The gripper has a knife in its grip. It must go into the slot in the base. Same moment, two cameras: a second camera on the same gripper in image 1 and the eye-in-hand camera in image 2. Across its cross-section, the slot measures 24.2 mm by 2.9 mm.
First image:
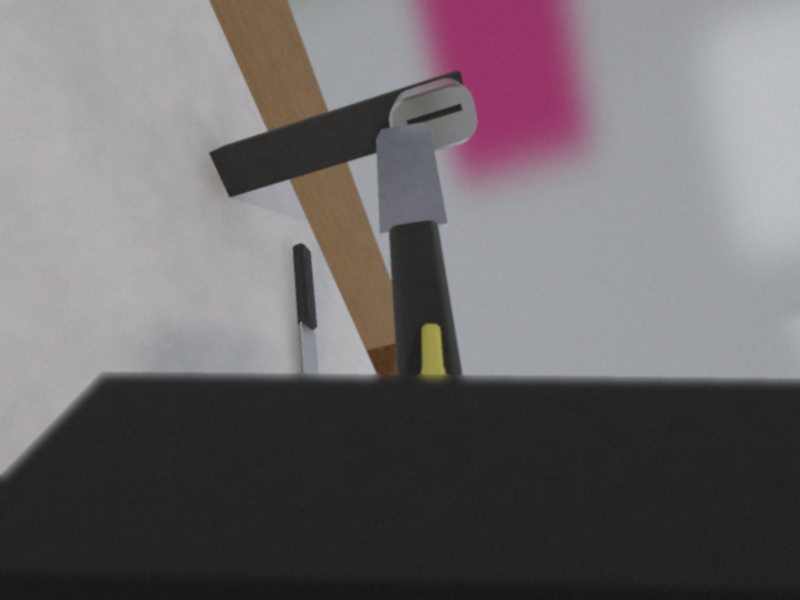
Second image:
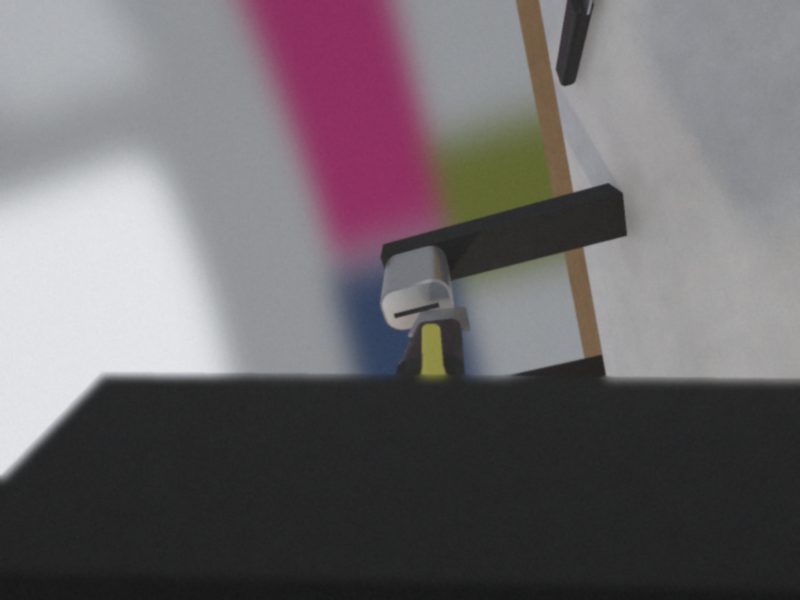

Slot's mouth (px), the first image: (434, 115)
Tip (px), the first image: (402, 126)
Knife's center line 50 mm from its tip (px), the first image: (410, 197)
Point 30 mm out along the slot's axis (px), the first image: (436, 124)
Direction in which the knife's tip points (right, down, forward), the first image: [-0.05, -0.74, 0.67]
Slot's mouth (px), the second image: (416, 310)
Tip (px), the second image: (443, 309)
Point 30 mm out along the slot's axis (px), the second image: (416, 341)
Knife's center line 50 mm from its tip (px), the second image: (440, 324)
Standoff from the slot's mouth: 6 mm
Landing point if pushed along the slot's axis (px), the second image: (442, 304)
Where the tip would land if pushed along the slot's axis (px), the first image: (402, 124)

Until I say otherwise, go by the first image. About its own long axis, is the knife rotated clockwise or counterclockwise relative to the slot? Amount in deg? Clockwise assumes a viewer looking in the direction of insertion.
Clockwise, 8°

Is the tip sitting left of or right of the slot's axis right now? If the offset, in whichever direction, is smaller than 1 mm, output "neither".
Left

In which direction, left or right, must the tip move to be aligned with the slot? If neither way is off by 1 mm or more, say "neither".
Right

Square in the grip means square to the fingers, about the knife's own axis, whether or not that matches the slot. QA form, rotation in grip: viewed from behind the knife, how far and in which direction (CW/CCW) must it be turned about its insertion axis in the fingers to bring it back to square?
9° CW

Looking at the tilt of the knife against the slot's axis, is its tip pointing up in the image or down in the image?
Up

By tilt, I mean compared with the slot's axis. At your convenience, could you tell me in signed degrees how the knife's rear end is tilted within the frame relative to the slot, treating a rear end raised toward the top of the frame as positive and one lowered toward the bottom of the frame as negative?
-21°

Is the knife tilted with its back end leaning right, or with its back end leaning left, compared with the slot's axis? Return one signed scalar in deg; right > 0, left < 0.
5

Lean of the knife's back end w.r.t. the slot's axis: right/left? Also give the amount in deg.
Right, 5°

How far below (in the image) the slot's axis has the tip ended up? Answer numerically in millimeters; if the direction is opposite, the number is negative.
4

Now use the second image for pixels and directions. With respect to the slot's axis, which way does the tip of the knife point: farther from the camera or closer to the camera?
Farther

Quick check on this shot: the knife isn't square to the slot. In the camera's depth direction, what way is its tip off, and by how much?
Away from the camera, 21°
